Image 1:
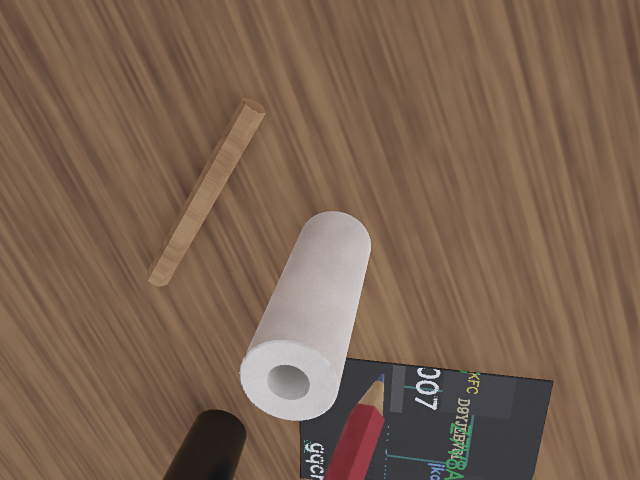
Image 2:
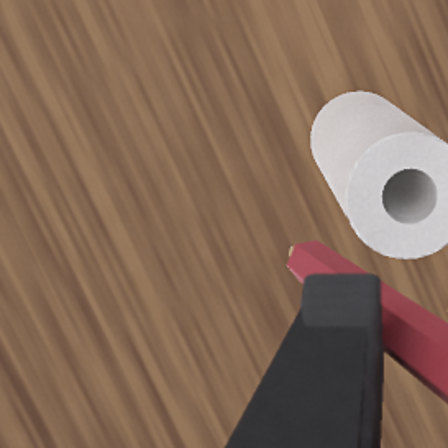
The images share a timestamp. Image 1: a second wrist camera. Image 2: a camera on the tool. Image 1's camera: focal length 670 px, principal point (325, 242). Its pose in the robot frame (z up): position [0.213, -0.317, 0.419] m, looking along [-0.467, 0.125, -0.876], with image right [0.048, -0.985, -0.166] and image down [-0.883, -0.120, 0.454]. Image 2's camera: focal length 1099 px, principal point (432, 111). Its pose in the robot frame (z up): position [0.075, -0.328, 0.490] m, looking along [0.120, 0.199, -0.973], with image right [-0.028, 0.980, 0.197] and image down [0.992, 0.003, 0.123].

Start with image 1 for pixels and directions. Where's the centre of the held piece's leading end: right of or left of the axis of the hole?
Right
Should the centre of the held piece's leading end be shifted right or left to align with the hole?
Left
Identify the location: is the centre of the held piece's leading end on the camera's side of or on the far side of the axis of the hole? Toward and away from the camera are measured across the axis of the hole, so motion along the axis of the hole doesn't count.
Camera's side
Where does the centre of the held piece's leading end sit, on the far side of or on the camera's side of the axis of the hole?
Camera's side
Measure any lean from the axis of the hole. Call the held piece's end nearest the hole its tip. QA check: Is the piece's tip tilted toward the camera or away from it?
The tip is tilted 6° toward the camera.
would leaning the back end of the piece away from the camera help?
no
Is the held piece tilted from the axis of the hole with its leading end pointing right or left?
Right
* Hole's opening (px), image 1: (288, 382)
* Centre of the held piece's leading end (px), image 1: (382, 374)
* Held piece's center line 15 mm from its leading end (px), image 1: (363, 425)
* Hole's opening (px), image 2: (409, 196)
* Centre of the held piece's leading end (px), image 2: (291, 248)
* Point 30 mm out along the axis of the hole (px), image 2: (445, 235)
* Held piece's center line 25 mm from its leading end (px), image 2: (328, 275)
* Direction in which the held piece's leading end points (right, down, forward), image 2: [-0.35, -0.05, 0.94]
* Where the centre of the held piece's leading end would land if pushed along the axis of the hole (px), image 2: (289, 244)
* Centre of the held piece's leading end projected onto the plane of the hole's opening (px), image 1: (383, 366)
